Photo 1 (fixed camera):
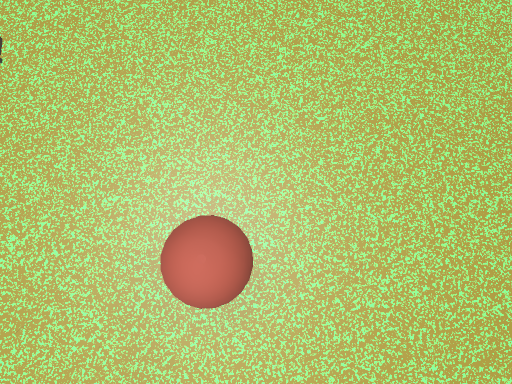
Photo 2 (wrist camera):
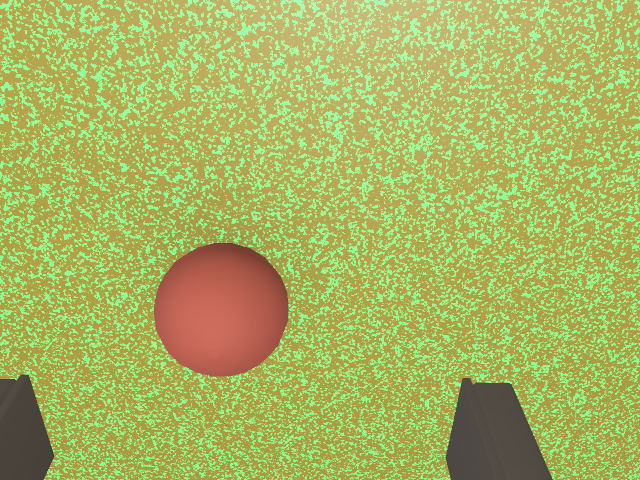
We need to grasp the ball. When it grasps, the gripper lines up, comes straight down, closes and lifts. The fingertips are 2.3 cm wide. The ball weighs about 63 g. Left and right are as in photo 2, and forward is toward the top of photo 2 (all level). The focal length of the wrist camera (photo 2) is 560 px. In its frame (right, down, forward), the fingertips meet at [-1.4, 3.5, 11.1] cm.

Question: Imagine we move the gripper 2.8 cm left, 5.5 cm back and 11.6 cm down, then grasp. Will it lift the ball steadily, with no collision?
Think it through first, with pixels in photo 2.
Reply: Open fingertips: [121, 295] and [312, 298]
Their height above the table: 3.5 cm
Way in: clear.
The fingers overlap it by 2.4 cm from their tips.
Width at the pads: 5.5 cm
Once gripped, the pads press on it about 10° from head-on.
Weight: about 63 g
Center of mass: [222, 308], 1.0 cm horizontally from the middle of where it's gripped
The pads can hold that.
Answer: Yes

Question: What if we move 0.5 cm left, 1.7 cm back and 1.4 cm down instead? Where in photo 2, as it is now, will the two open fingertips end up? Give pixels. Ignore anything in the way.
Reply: [63, 420] and [408, 422]

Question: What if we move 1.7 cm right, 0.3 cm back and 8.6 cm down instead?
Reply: [202, 222] and [445, 225]

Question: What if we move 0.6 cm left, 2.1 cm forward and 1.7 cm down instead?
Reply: [20, 278] and [417, 283]
